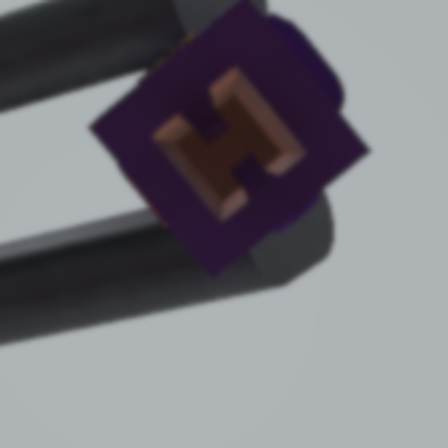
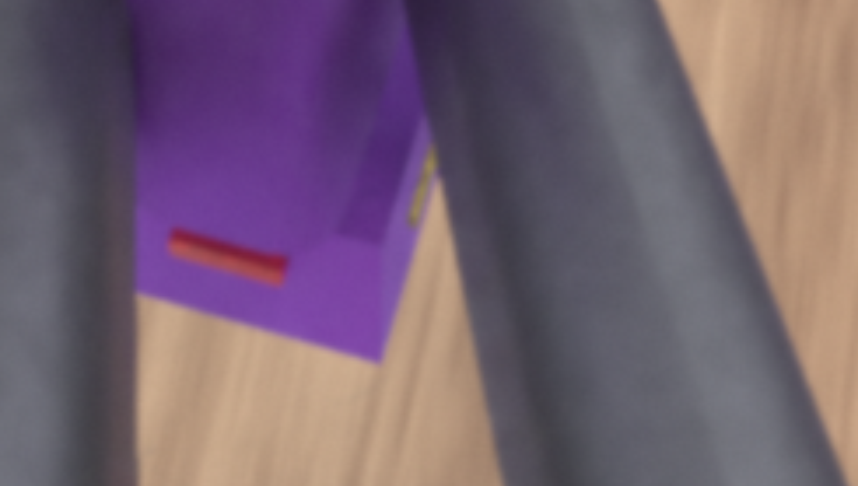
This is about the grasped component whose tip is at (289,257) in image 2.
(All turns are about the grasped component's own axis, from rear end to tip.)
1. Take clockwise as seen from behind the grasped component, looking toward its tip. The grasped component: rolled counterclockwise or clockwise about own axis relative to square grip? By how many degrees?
22° clockwise
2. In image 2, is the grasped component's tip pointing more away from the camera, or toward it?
Away
